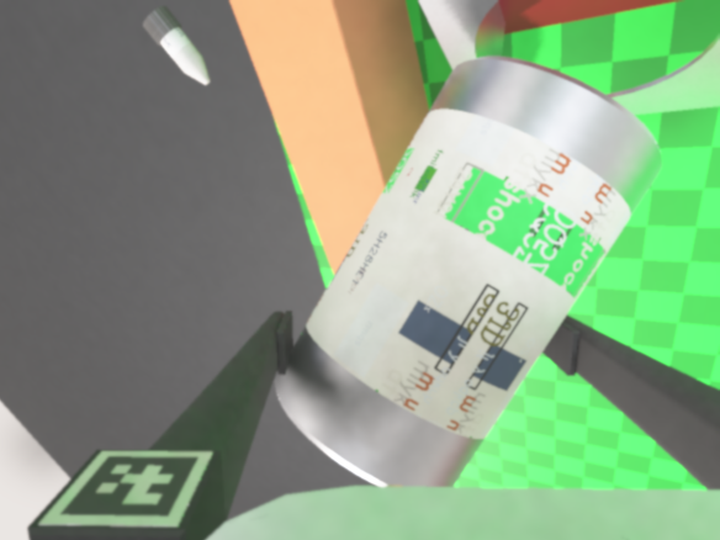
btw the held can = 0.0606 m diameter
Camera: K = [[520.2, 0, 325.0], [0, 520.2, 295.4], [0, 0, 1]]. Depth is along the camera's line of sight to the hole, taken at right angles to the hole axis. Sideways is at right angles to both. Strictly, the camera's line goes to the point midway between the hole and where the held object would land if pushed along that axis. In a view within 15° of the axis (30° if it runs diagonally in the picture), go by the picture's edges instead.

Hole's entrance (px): (589, 42)
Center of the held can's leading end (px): (552, 118)
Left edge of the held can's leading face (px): (462, 81)
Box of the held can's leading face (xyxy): [461, 56, 658, 170]
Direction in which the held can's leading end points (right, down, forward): [0.50, -0.86, -0.14]
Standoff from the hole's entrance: 24 mm
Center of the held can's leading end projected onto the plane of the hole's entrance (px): (560, 39)
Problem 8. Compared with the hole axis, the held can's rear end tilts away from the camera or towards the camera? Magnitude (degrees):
Away, 6°
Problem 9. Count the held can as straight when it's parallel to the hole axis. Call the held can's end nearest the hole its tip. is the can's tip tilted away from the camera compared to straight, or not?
no
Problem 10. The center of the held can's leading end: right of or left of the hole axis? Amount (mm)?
Left, 8 mm
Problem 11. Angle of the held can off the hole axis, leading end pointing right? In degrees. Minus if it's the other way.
26
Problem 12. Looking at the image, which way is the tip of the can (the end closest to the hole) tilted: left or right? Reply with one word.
right
